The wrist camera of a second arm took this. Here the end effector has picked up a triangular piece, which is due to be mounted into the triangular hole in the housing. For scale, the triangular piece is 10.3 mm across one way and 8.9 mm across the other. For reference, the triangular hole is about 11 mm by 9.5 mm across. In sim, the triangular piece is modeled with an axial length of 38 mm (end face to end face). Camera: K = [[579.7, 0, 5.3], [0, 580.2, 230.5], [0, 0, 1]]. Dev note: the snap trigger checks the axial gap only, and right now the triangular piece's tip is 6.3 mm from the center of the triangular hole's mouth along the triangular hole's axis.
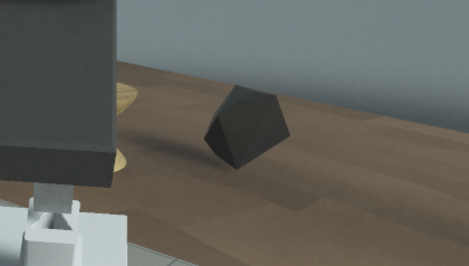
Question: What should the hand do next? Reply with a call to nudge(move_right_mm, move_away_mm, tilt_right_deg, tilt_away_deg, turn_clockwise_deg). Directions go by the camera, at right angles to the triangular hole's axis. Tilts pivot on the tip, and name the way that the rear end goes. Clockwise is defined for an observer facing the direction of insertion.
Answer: nudge(0.2, 0.1, 0, 0, 0)
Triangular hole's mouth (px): [52, 219]
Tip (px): [53, 204]
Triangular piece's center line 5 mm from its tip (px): [53, 191]
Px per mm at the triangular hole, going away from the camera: 2.6
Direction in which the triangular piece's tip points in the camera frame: [0.03, 0.65, 0.76]
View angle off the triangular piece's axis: 43 deg
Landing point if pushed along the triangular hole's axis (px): [52, 220]
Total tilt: 0 deg
